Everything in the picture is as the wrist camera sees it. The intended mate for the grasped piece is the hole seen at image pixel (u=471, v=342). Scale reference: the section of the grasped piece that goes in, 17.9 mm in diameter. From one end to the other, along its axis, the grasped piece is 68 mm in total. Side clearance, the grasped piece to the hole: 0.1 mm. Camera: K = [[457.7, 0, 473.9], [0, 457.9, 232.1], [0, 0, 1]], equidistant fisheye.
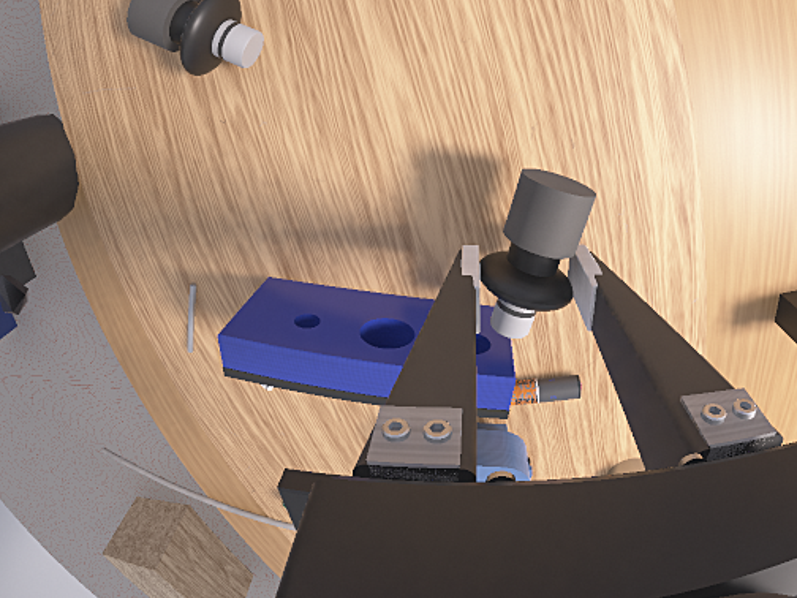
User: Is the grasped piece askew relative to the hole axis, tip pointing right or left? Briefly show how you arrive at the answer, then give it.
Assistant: Tip at (509, 327)
50 mm back along its center line: (545, 224)
If it were straight, that would be at (528, 220)
The difference has a component of 17.3 px right
At about 2.5 px/mm, that's 17.3 / 2.5 = 6.9 mm
Its rear end leans asin(6.9 / 50) = 8° that way, so its tip points left
Answer: Left
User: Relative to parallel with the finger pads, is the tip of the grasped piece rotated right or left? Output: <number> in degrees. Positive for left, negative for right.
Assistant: +15
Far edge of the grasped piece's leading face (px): (510, 317)
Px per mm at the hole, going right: 2.2
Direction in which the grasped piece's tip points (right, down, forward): [-0.26, 0.90, 0.35]
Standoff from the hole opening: 11.7 mm
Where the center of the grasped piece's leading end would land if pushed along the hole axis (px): (505, 348)
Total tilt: 8°
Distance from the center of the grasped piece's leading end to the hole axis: 15.7 mm
